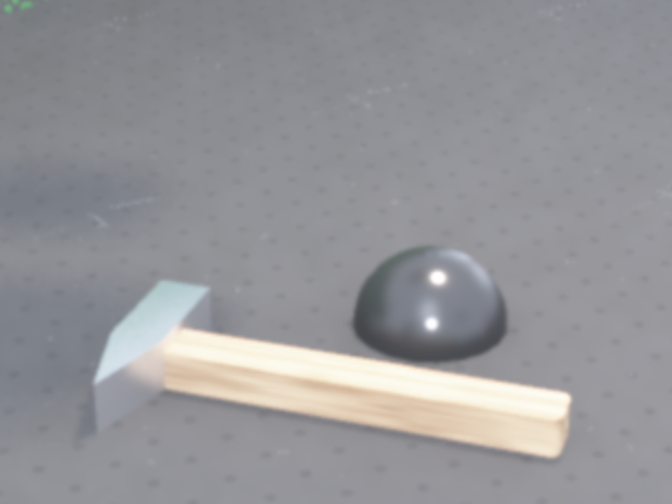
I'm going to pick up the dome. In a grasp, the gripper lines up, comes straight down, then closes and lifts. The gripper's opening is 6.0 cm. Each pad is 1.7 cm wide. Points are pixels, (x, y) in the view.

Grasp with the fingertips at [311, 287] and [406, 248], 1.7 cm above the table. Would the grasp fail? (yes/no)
yes
